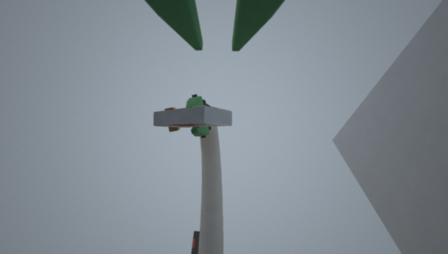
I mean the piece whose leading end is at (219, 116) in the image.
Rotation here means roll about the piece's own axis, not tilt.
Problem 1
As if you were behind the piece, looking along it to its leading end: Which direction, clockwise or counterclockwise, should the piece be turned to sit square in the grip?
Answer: Clockwise
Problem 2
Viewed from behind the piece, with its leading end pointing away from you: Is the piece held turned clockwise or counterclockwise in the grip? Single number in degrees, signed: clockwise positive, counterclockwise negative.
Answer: -14
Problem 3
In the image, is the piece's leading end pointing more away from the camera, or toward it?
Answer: Toward
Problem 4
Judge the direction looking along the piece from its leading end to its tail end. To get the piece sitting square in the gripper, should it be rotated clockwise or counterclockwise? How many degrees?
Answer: Counterclockwise, 14°
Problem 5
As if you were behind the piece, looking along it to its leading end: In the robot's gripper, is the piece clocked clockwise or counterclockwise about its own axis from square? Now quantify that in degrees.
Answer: Counterclockwise, 14°
